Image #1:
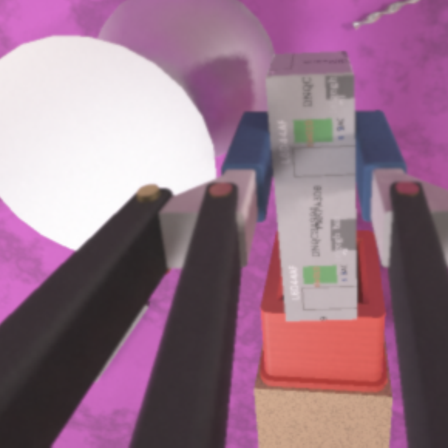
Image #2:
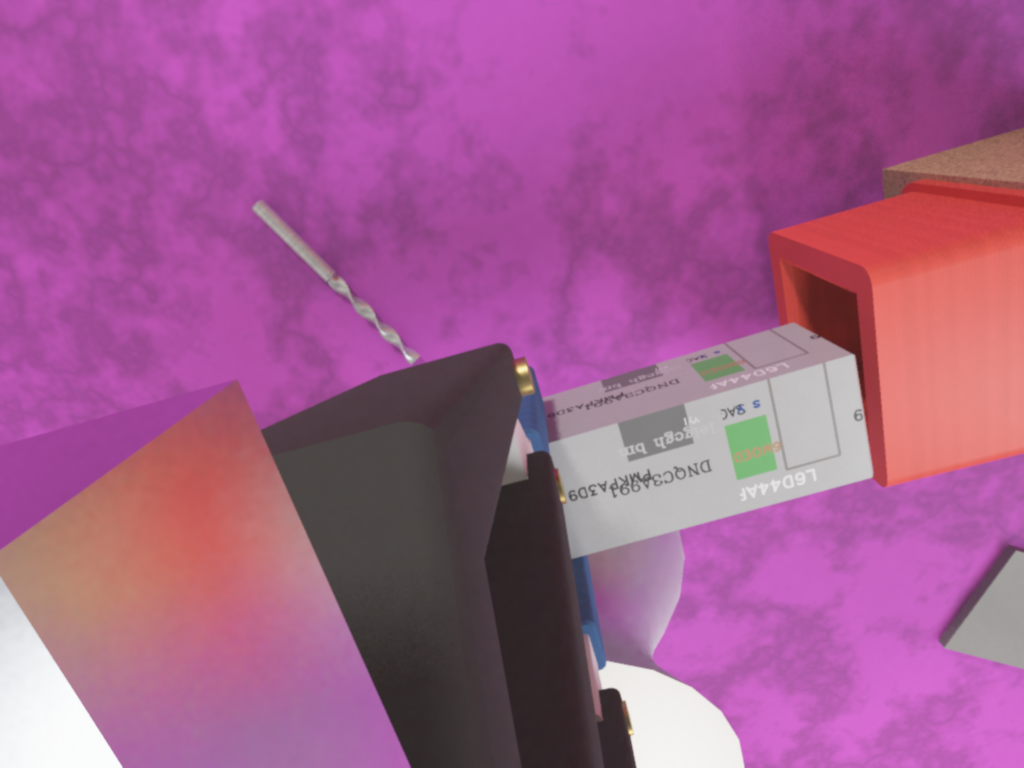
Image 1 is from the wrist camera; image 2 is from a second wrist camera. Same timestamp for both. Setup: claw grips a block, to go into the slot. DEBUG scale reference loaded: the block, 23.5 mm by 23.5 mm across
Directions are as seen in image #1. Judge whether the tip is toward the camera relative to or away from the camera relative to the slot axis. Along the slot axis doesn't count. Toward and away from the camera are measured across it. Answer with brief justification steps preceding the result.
Image #1: tip at [320, 292], slot at [323, 266]
Image #2: tip at [832, 394], slot at [821, 349]
Let g be the gap along the axis, d the offset away from image #1's camera, and s the offset to the right in image #1
s ≈ -1.3 mm
In image #1 it looks -8.3 mm out along the axis: 0.72 g + 0.69 d = -8.3
In image #2 it looks 0.4 mm out along the axis: 0.94 g + 0.32 d - 0.14 s = 0.4
Solving: g = 6.7 mm, d = -19.0 mm
So: Toward
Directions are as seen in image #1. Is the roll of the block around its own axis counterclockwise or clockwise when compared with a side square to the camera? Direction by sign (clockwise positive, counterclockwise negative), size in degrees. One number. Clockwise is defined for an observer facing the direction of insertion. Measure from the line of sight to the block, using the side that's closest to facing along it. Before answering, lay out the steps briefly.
Across its tip, its midline runs from [289, 293] to [352, 291]
Square to the camera, that would run from [289, 293] to [352, 290]
So it's rolled about 1° clockwise
So: 1
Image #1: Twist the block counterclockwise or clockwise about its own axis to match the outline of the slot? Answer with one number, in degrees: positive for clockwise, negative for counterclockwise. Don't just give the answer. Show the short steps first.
Across its tip, its midline runs from [289, 293] to [352, 291]
Matched to the slot, that would run from [289, 291] to [352, 292]
So it's rolled about 4° counterclockwise
So: 4
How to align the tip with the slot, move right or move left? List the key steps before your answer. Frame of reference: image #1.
Tip at [320, 292], slot at [323, 266]
Gap along the axis ≈ 6.8 mm
Pushed straight in, it lands at [320, 306]
Its miss has a component of 3.5 px left
Scale that way ≈ 2.57 px/mm
Offset = 3.5 / 2.57 = 1.4 mm
So: Right
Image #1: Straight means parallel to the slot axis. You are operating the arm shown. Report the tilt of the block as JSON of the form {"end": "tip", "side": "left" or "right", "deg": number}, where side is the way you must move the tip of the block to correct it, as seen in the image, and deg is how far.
{"end": "tip", "side": "left", "deg": 2}
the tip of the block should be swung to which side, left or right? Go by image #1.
left
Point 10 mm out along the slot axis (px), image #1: [323, 246]
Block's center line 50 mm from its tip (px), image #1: [314, 171]
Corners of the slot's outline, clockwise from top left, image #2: [783, 267], [851, 300], [865, 442], [799, 386]
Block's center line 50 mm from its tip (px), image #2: [576, 467]
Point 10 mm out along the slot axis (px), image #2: [775, 361]
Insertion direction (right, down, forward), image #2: [0.96, -0.26, -0.10]
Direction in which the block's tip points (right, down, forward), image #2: [0.95, -0.29, -0.10]
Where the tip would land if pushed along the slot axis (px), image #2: [869, 384]
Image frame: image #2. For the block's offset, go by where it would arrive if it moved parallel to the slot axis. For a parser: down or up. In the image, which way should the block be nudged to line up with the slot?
up
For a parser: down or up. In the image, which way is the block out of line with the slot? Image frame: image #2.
down
